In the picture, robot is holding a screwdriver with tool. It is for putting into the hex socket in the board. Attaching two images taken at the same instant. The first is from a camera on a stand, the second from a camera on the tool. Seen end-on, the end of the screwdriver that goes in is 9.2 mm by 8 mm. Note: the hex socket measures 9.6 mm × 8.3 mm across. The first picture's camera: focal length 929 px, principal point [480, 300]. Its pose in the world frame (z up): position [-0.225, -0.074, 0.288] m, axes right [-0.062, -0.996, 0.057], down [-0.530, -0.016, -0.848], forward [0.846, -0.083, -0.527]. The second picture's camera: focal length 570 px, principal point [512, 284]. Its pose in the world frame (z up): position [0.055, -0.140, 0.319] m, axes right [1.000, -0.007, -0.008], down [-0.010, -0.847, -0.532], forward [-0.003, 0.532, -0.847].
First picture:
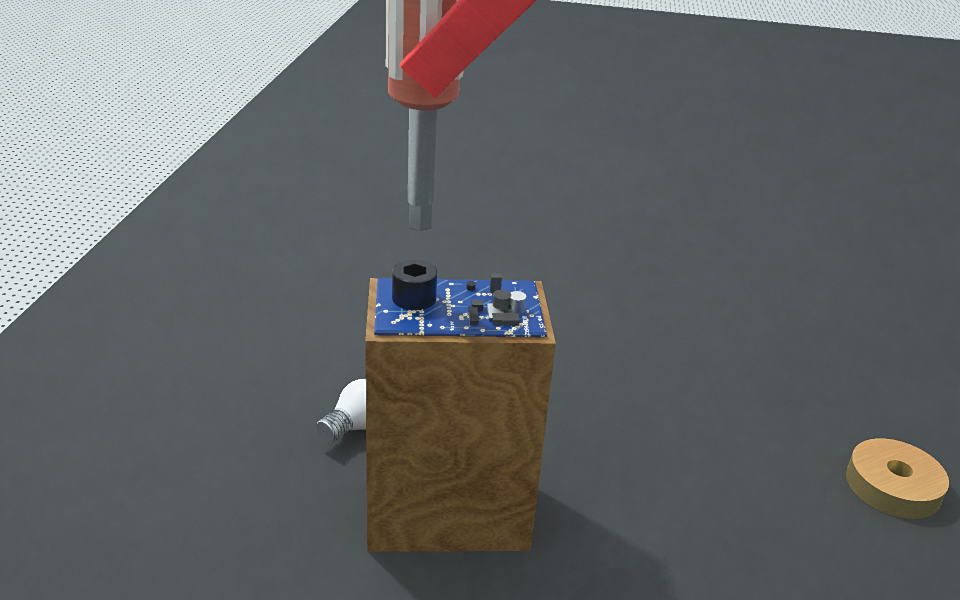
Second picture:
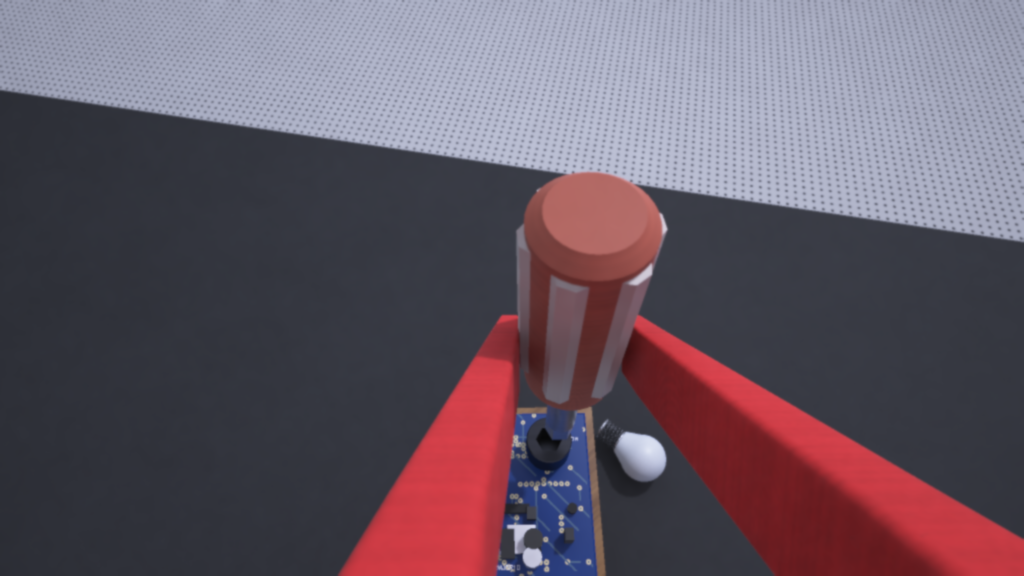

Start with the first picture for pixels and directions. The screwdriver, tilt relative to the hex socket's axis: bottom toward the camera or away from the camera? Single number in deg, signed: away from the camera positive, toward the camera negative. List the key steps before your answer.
If it were straight, the screwdriver would be seen about 63° from end-on
It's seen about 62° from end-on
Its back end leans 63 - 62 = 1° toward the camera, so its bottom points away from the camera
Answer: 1
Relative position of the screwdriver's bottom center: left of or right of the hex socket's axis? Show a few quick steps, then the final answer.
Bottom at [420, 225], hex socket at [414, 270]
Gap along the axis ≈ 16.9 mm
Pushed straight in, it lands at [418, 267]
Its miss has a component of 4.0 px right
Scale that way ≈ 2.76 px/mm
Offset = 4.0 / 2.76 = 1.4 mm
Answer: right
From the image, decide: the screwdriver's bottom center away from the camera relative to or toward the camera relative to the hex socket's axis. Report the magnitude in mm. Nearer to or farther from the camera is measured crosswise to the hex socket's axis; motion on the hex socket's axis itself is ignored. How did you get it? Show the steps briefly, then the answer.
The first picture: bottom at [420, 225], hex socket at [414, 270]
The second picture: bottom at [558, 428], hex socket at [549, 439]
Let g be the gap along the axis, d the offset away from the first picture's camera, and s the offset to the right in the first picture
s ≈ 1.4 mm
In the first picture it looks 15.8 mm out along the axis: 0.86 g + 0.5 d = 15.8
In the second picture it looks 2.6 mm across the axis (right is positive): 0.98 d + 0.18 s = 2.6
Solving: g = 17.0 mm, d = 2.4 mm
Answer: away, 2.4 mm
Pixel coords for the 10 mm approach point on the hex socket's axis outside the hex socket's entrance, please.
[415, 246]
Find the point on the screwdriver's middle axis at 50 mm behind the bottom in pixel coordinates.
[423, 90]
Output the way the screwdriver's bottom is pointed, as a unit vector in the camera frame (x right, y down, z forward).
[-0.06, 0.84, 0.53]
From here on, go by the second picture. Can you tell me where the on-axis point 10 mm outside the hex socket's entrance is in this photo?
[550, 430]
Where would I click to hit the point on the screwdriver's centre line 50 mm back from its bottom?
[569, 366]
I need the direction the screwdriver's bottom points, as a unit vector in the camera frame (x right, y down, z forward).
[0.02, 0.53, 0.85]
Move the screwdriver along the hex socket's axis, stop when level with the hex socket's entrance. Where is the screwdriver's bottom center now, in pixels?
[555, 443]
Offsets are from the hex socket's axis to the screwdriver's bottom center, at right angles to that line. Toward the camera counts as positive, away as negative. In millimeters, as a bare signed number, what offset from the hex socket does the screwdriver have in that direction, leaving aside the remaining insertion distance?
0.9
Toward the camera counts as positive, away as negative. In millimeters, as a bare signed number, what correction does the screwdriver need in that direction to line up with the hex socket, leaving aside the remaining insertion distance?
-0.9
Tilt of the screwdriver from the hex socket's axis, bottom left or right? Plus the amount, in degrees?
right, 1°
